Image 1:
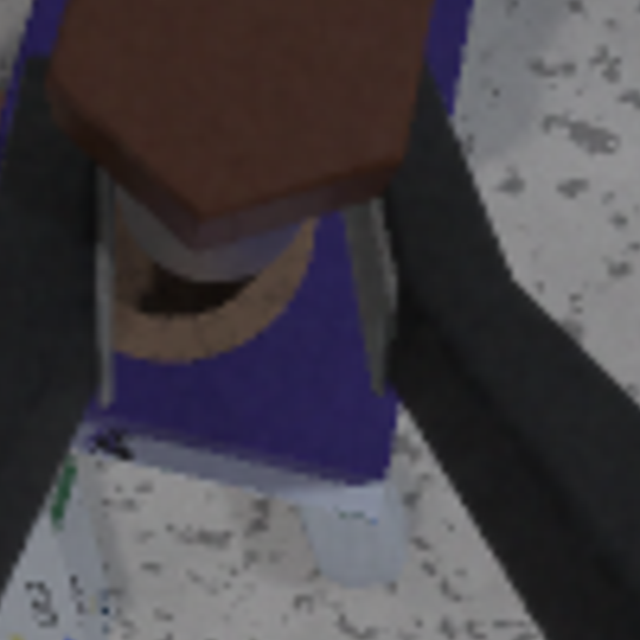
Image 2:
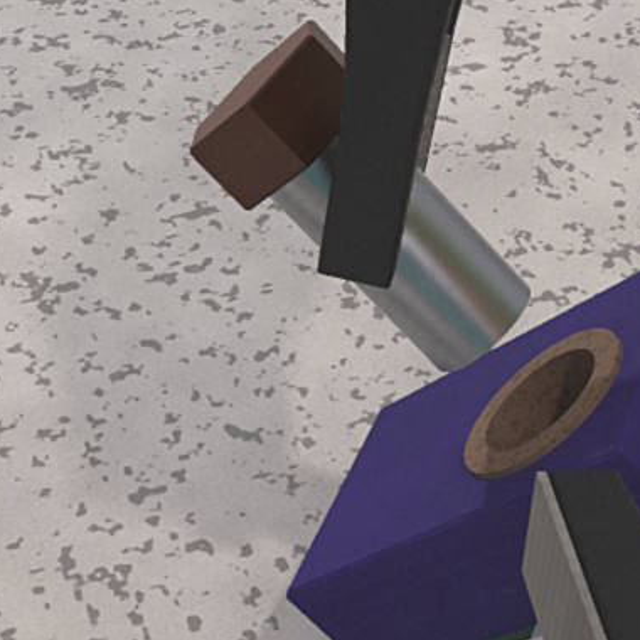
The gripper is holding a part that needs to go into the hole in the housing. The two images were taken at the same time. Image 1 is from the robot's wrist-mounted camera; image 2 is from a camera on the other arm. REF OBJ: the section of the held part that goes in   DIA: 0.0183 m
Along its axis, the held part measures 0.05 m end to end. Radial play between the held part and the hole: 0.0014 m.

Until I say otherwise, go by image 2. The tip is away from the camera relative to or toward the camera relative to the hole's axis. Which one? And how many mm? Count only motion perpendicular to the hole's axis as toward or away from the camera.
Away, 3.4 mm
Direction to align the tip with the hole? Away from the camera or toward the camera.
Toward
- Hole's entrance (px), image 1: (174, 215)
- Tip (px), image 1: (214, 186)
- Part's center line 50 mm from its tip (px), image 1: (246, 21)
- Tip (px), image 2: (483, 327)
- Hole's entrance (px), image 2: (539, 399)
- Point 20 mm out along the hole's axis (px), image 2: (451, 307)
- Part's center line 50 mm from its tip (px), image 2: (250, 84)
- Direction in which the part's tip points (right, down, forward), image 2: [0.69, 0.67, 0.28]
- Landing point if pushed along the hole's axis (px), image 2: (540, 387)
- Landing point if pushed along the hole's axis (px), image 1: (209, 213)
